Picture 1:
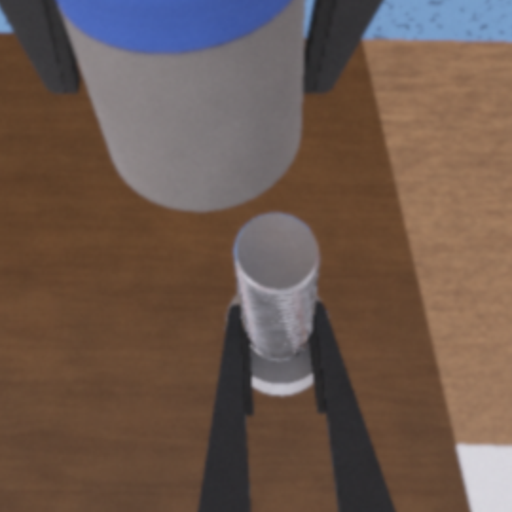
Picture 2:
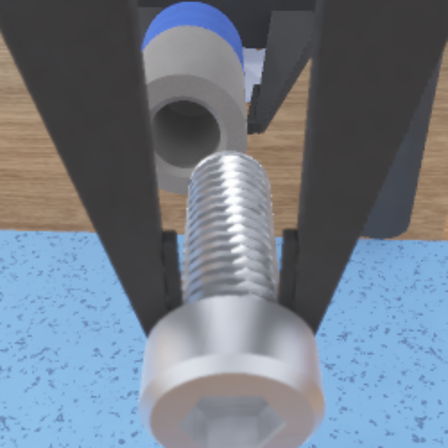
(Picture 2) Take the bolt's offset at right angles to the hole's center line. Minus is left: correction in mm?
-12.2 mm
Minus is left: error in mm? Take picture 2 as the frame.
12.2 mm
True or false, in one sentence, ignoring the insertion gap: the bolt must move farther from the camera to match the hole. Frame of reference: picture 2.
True, it must move farther from the camera.
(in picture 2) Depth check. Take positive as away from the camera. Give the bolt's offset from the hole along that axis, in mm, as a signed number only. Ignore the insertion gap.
-8.1
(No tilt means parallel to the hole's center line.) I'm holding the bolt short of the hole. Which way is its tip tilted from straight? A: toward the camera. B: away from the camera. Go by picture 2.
A
